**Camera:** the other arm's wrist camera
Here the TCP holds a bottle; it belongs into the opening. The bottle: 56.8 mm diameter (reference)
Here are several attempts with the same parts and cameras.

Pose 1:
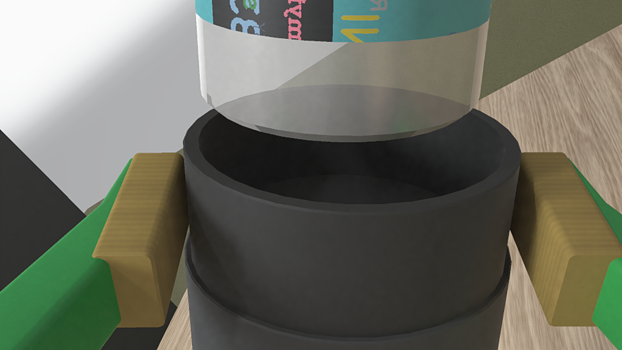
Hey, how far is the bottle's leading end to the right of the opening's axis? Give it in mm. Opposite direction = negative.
-2.7

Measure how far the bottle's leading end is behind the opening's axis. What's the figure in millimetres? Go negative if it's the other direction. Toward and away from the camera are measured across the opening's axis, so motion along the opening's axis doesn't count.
-0.3

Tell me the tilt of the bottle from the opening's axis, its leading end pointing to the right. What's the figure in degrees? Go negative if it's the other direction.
-0.1

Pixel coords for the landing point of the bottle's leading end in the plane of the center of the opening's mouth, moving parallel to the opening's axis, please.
(337, 134)

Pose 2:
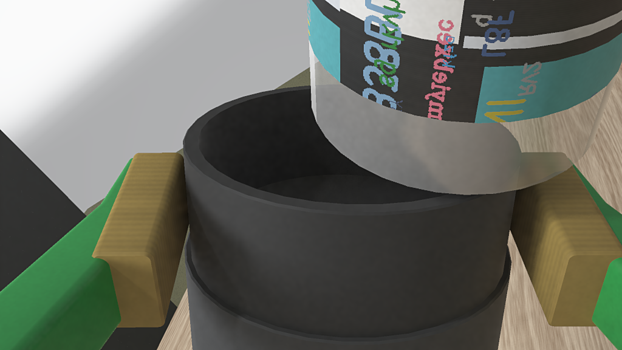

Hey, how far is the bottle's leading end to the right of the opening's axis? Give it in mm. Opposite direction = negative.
20.2

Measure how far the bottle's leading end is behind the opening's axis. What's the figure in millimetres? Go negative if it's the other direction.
-0.6

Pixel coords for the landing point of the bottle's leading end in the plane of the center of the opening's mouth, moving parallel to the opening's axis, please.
(446, 141)

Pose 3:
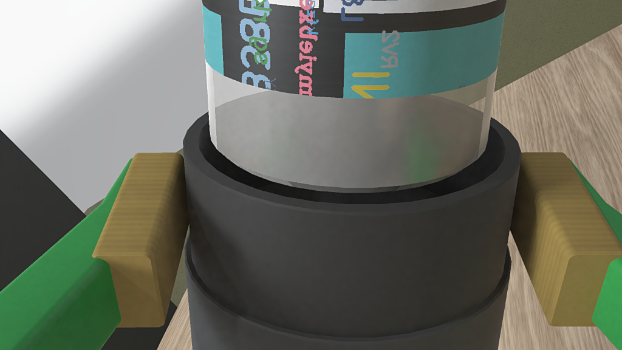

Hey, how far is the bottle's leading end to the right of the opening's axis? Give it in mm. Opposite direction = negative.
-0.7

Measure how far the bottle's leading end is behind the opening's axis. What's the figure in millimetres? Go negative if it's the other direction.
-3.3

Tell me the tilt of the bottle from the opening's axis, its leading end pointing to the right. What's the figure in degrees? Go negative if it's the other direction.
0.0

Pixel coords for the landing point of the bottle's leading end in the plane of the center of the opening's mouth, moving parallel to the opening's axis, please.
(346, 139)
